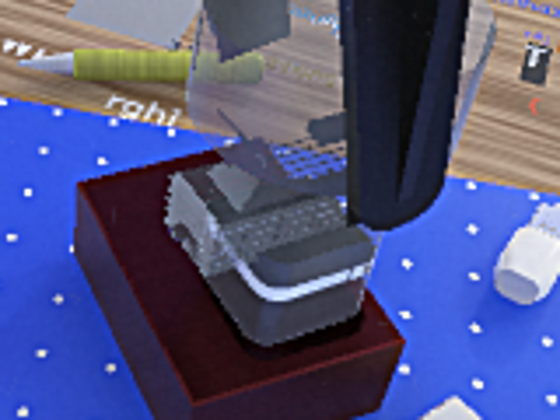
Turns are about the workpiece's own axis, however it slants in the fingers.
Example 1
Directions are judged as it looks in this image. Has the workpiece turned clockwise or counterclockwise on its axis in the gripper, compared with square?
counterclockwise
